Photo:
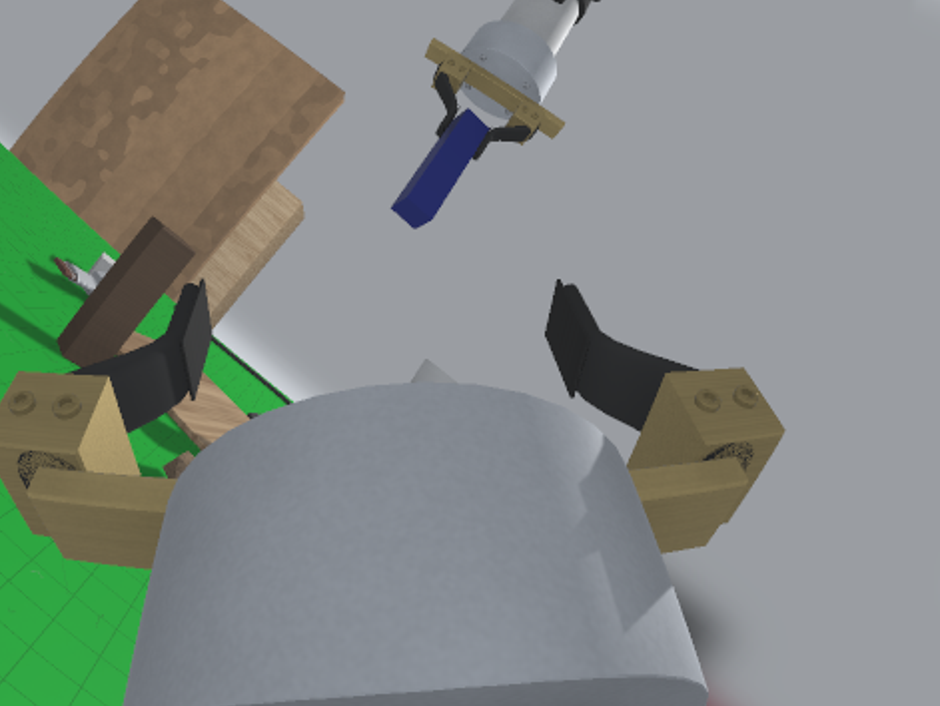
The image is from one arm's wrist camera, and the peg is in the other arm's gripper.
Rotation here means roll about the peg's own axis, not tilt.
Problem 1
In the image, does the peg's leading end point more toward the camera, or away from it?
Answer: toward

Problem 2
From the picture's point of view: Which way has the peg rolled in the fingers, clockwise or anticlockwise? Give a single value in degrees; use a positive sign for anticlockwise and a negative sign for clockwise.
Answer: -15
